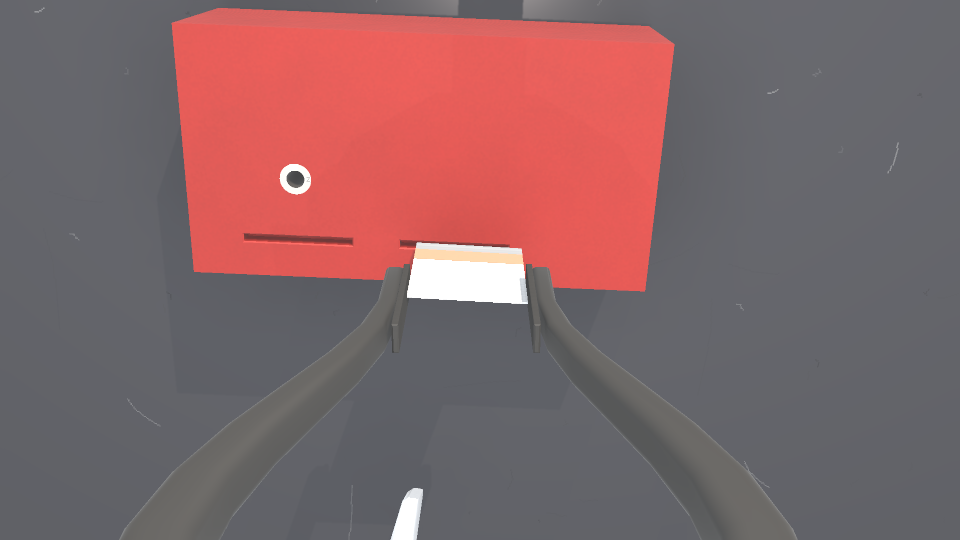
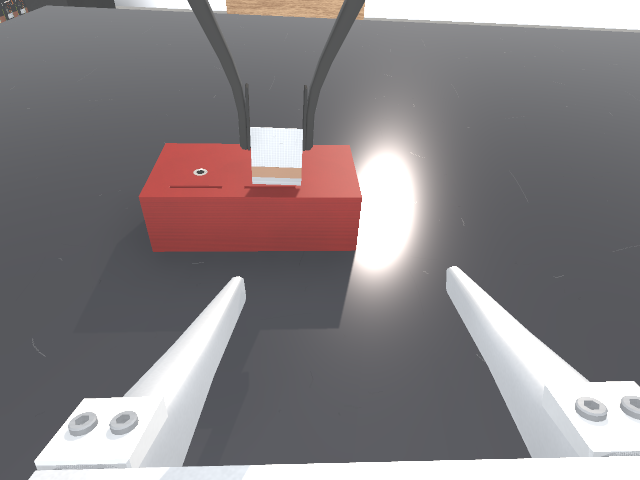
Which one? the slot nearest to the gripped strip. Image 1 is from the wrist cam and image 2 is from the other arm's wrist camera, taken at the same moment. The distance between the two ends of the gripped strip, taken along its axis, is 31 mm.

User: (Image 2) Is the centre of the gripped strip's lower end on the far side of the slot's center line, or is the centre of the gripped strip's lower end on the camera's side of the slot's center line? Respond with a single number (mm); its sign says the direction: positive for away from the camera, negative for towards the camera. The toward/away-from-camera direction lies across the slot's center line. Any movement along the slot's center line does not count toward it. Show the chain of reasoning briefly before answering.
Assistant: Image 2: leading end at (276,184), slot at (269,187)
Image 1: leading end at (469,246), slot at (454,246)
Let g be the gap along the axis, d the offset away from image 2's camera, and s the offset to the right in image 2
s ≈ 3.6 mm
In image 2 it looks 1.4 mm out along the axis: 0.85 g + 0.52 d = 1.4
In image 1 it looks -0.4 mm out along the axis: 0.35 g - 0.93 d - 0.13 s = -0.4
Solving: g = 1.4 mm, d = 0.4 mm
Final answer: 0.4
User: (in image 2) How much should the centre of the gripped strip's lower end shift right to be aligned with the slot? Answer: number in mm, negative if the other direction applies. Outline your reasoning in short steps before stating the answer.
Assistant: Leading end at (276,184), slot at (269,187)
Gap along the axis ≈ 1.4 mm
Pushed straight in, it lands at (276,186)
Its miss has a component of 7.1 px right
Scale that way ≈ 1.96 px/mm
Offset = 7.1 / 1.96 = 3.6 mm
Final answer: -3.6
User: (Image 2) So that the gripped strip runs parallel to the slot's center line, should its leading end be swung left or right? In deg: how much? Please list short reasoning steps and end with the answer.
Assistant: Leading end at (276,184)
30 mm back along its center line: (276,129)
If it were straight, that would be at (275,128)
The difference has a component of 1.2 px right
At about 2.14 px/mm, that's 1.2 / 2.14 = 0.6 mm
Its tail end leans asin(0.6 / 30) = 1° that way, so its leading end points left
Final answer: right, 1 degree
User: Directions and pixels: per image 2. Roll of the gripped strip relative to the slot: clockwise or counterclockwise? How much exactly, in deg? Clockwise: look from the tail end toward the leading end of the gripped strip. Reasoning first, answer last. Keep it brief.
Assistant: Across its leading end, its midline runs from (253,183) to (300,185)
Matched to the slot, that would run from (253,183) to (300,184)
So it's rolled about 1° clockwise
Final answer: clockwise, 1 degree
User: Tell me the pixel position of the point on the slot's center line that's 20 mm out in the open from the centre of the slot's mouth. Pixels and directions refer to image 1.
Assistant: (449,278)
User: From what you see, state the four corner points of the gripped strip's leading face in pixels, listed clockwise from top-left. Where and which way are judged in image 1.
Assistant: (418,242), (520,248), (519,251), (418,245)
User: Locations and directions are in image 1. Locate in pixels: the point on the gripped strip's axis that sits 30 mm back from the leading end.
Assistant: (467,298)
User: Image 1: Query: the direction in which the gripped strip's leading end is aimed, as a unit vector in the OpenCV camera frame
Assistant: [0.00, -0.38, 0.93]
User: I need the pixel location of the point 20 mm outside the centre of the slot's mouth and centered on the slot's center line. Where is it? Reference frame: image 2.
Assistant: (268,151)
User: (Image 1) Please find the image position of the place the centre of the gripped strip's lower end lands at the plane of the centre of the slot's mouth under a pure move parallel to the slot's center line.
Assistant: (469,244)
